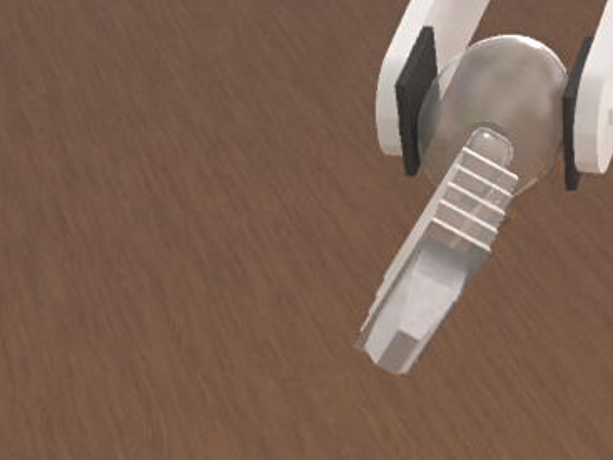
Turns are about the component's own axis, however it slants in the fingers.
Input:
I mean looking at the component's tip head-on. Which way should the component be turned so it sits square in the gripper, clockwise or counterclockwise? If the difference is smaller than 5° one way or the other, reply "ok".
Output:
Counterclockwise
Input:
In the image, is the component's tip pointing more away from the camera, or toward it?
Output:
Toward
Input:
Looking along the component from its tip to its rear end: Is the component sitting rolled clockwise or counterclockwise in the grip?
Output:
Clockwise
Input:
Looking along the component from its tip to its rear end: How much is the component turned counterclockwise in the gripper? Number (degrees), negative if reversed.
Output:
-30
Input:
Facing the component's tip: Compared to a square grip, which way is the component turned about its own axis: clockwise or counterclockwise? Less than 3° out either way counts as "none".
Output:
Clockwise
